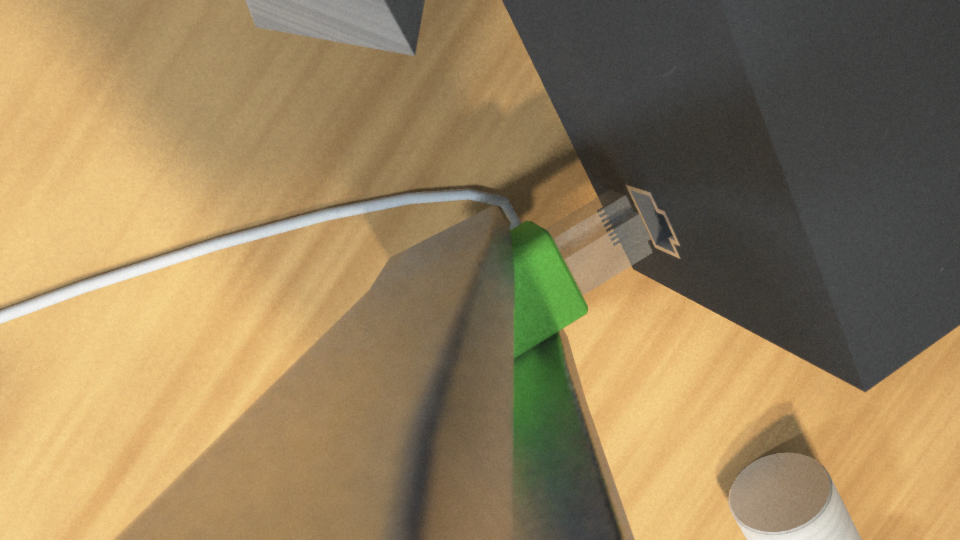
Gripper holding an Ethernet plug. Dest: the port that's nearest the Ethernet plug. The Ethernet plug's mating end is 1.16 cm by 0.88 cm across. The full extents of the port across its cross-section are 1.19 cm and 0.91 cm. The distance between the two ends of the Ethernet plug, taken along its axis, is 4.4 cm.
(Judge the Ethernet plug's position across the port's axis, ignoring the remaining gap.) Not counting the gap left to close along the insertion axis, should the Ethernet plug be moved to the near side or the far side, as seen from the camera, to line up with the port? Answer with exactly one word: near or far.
far
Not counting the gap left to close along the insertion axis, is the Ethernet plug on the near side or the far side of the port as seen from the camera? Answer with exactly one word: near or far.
near
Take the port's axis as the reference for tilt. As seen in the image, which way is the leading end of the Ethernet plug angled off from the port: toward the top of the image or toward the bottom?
bottom
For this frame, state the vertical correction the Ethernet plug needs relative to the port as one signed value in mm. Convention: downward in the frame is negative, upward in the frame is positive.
-2.1 mm
